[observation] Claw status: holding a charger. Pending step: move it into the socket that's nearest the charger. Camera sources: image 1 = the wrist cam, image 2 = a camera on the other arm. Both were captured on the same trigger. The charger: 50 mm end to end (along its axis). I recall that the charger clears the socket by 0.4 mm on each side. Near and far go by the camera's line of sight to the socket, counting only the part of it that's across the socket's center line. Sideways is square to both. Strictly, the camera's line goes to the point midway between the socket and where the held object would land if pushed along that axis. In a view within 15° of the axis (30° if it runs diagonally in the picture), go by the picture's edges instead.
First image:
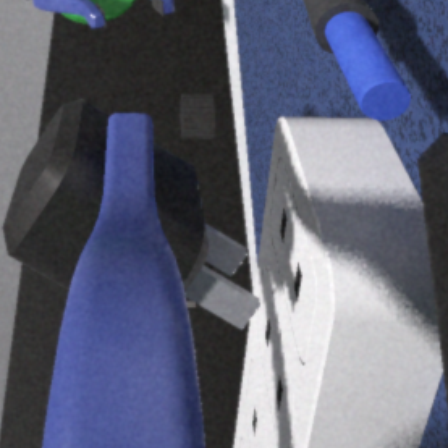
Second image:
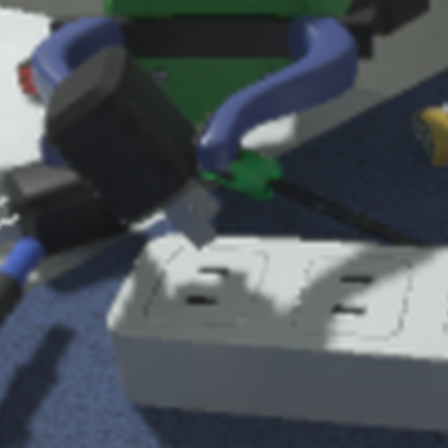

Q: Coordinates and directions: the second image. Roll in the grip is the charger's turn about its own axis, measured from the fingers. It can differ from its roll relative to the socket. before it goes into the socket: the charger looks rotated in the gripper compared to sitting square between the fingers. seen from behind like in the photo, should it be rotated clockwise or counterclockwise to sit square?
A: clockwise

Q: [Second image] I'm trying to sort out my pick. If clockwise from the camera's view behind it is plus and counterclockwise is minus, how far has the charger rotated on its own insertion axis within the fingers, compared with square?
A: -16°

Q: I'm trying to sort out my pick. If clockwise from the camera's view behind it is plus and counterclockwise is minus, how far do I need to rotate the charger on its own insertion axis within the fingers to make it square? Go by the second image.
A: 16°

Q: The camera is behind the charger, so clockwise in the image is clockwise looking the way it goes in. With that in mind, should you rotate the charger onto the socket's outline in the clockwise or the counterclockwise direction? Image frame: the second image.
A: Rotate it in the clockwise direction.

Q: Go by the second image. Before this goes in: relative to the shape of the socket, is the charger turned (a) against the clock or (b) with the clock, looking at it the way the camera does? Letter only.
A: a

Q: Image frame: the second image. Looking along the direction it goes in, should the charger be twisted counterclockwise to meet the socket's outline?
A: No.

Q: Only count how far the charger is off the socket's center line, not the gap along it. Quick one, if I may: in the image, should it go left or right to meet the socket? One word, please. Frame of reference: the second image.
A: left

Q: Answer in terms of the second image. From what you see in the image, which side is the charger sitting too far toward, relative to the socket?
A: The right

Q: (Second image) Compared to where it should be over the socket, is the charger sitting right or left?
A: right

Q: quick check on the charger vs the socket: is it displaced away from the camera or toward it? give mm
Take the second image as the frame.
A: away from the camera, 7.6 mm

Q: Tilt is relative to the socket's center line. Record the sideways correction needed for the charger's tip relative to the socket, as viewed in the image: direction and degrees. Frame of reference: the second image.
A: Left, 32°
